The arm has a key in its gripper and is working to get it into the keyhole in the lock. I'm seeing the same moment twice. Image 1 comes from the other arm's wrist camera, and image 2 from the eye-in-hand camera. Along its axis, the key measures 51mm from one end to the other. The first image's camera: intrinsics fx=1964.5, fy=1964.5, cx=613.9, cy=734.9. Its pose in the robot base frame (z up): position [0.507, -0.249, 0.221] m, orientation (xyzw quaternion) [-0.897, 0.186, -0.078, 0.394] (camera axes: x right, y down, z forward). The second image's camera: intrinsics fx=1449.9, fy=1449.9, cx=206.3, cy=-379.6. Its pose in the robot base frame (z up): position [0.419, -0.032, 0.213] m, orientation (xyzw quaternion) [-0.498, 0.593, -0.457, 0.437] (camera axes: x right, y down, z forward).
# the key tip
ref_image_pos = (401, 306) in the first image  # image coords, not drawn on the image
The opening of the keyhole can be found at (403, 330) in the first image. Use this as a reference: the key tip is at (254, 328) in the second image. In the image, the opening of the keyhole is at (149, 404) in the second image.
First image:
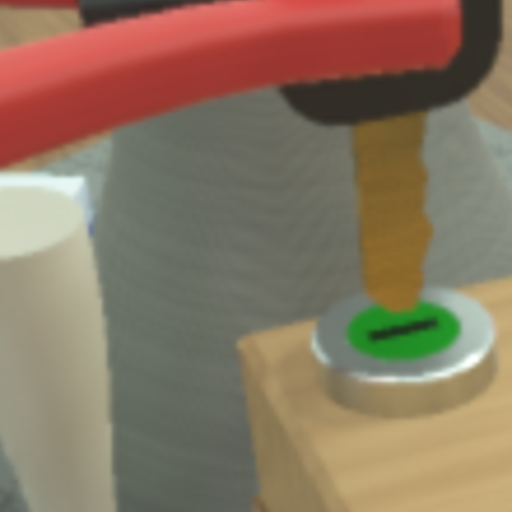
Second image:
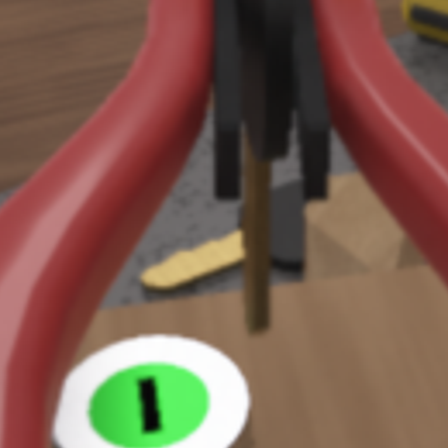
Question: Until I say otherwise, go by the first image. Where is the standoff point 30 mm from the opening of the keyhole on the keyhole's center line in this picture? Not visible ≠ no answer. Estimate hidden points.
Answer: (383, 106)
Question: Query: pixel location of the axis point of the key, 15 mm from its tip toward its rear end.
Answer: (394, 193)
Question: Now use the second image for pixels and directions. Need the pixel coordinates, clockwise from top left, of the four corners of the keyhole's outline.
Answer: (136, 378), (156, 375), (163, 432), (142, 435)
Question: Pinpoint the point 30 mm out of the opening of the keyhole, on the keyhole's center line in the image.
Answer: (130, 174)
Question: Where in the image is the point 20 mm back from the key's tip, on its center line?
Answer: (255, 168)
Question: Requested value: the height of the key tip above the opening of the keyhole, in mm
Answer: 11
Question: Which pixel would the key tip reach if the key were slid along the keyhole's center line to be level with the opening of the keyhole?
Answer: (260, 411)
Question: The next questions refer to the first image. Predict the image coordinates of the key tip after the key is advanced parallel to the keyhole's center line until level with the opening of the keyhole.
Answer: (408, 385)
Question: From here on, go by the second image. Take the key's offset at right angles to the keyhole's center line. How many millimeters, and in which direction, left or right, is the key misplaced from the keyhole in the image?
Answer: 13 mm, right
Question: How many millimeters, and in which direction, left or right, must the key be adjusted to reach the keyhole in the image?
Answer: 13 mm, left
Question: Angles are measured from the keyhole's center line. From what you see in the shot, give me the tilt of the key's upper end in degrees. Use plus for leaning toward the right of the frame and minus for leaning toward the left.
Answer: 4°
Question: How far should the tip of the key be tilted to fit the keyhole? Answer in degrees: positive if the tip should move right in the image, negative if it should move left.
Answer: +4°
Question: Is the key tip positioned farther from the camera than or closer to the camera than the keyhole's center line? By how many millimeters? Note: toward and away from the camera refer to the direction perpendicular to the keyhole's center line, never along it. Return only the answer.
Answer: 3 mm closer
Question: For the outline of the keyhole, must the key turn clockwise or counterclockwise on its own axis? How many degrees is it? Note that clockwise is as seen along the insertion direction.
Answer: 1° clockwise
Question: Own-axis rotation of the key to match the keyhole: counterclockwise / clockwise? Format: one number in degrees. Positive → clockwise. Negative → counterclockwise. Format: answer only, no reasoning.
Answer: 1
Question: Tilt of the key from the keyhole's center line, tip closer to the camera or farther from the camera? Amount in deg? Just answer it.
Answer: 1° closer
